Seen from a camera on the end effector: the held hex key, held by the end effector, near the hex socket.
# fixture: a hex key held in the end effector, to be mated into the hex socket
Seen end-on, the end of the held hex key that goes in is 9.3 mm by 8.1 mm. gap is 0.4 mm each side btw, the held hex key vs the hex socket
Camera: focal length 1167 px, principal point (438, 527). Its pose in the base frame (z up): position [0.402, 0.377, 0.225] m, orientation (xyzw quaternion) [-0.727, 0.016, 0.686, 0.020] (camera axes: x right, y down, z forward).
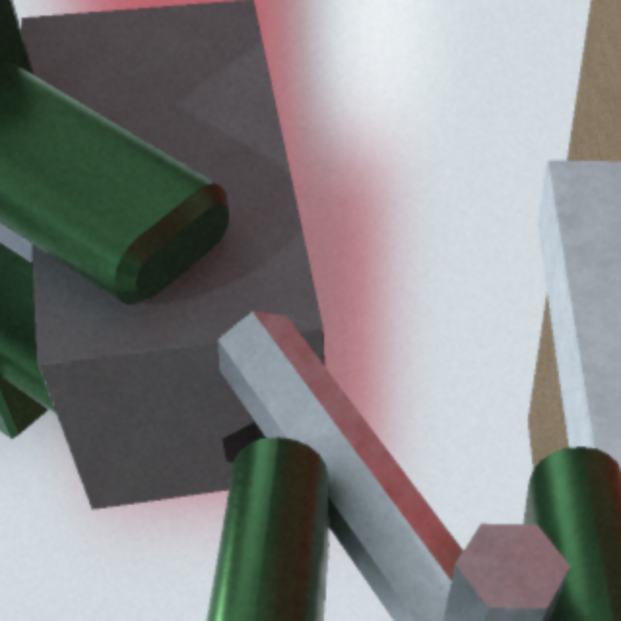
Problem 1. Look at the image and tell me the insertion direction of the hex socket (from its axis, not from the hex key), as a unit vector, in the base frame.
[-0.47, 0.86, 0.18]
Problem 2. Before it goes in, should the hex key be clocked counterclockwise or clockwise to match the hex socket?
counterclockwise
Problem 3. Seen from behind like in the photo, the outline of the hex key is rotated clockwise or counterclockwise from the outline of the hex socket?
clockwise
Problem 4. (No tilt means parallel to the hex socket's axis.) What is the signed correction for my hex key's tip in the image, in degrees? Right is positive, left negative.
20°
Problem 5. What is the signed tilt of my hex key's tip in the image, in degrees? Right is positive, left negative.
-20°
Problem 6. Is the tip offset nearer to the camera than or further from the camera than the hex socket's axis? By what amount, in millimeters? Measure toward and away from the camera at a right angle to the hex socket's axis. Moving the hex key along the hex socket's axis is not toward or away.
24 mm nearer
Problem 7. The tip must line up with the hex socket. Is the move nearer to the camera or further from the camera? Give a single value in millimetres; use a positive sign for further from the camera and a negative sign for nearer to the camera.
24
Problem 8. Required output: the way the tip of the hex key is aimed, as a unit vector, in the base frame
[-0.44, 0.74, 0.52]
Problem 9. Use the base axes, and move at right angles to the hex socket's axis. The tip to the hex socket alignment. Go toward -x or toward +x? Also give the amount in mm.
21 mm -x
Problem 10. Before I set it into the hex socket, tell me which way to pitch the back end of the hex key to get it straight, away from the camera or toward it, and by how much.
Away from the camera by 2°
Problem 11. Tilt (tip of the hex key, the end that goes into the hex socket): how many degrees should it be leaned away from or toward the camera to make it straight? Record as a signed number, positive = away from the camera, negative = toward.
-2°
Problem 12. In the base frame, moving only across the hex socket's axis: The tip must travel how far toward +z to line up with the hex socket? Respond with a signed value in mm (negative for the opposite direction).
1
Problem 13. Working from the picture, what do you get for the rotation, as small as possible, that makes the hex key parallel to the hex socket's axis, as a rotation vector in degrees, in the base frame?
[-18, -9, -2]
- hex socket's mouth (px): (258, 445)
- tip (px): (250, 339)
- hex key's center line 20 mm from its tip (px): (343, 467)
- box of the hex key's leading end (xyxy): [220, 313, 279, 365]
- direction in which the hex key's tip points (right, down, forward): [-0.54, -0.72, 0.44]
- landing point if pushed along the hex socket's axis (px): (246, 316)
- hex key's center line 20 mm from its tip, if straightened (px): (276, 492)
